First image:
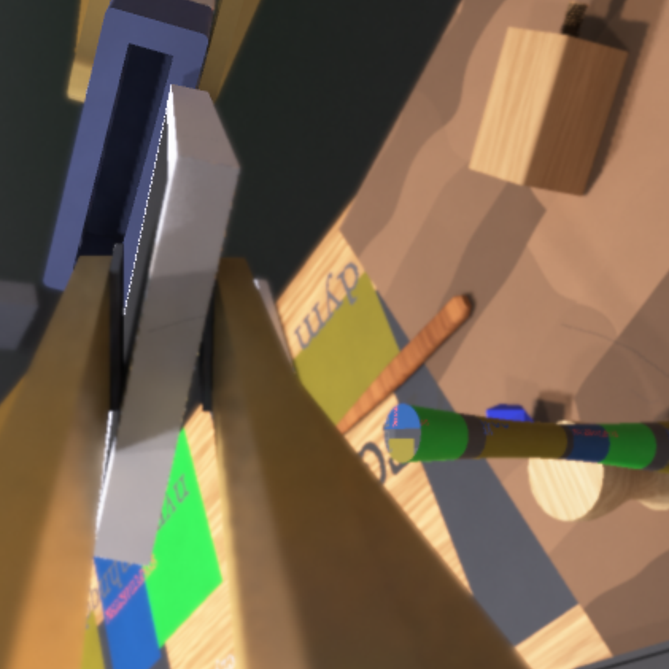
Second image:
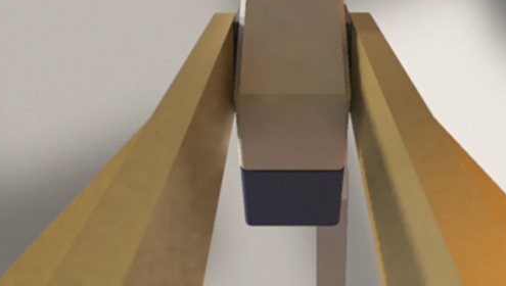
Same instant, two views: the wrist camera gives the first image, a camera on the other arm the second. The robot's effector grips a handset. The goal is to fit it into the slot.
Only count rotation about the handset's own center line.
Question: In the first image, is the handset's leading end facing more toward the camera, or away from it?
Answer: away
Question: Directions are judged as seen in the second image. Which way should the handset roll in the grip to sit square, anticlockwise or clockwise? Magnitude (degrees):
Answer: clockwise, 11°
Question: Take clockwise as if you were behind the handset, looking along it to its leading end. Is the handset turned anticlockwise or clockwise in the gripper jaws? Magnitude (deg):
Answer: clockwise, 11°
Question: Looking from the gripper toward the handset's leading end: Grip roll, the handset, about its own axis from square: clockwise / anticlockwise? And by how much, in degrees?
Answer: clockwise, 11°
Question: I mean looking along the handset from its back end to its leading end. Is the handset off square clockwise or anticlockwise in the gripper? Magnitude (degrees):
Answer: clockwise, 11°
